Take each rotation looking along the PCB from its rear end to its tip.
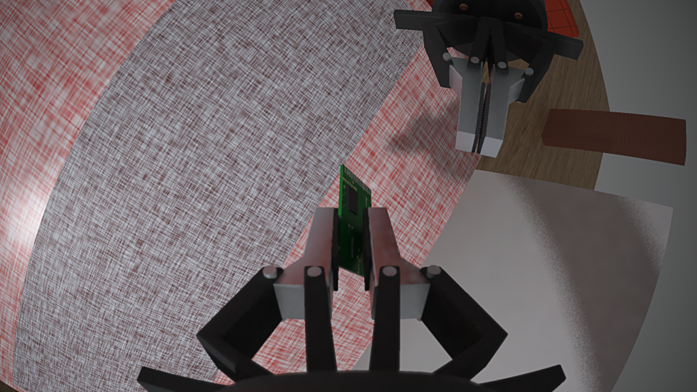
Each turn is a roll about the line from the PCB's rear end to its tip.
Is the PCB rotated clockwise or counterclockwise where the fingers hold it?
Counterclockwise

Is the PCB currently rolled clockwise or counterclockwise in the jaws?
Counterclockwise

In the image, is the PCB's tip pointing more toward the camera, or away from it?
Away
